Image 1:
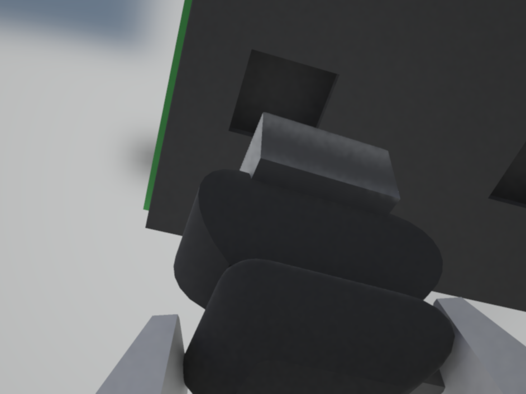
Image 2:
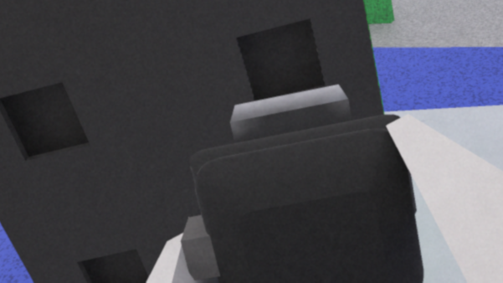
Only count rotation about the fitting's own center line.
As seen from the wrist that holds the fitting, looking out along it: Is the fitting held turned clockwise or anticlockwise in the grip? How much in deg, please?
20° clockwise
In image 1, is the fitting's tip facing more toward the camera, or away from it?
Away
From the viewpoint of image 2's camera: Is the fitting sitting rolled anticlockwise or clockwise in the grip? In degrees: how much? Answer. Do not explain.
20° clockwise
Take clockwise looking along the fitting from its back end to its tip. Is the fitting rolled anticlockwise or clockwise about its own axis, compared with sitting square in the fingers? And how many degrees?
20° clockwise
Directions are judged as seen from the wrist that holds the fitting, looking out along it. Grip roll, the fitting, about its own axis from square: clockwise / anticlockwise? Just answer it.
Clockwise
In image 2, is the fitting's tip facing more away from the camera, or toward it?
Away
